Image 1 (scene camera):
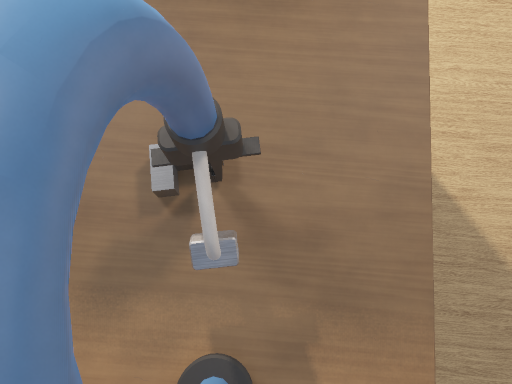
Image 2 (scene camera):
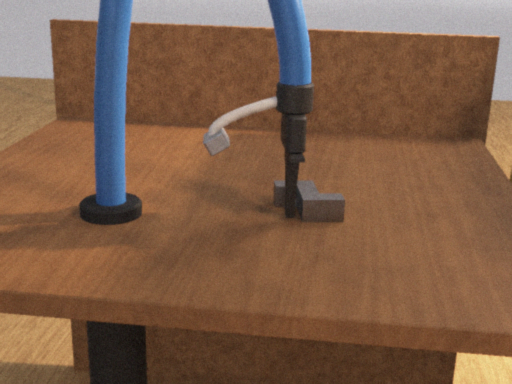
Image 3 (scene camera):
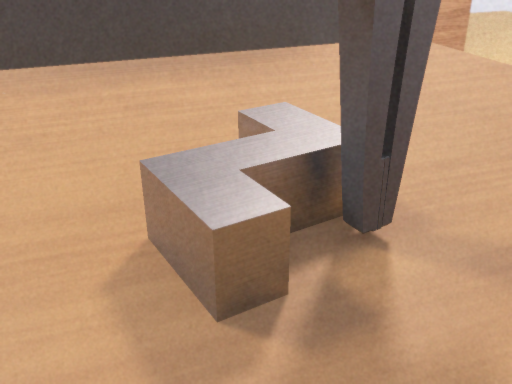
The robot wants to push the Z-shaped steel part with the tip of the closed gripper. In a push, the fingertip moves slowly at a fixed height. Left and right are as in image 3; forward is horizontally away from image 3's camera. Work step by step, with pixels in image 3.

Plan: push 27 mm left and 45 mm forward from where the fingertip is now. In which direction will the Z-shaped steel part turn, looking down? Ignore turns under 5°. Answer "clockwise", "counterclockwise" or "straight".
Center of mass: (258, 187)
Path: (366, 224) to (292, 178)
Looking along the push, its line passes 33 mm right of the center of mass.
Pushing on the right turns it counterclockwise.
Answer: counterclockwise
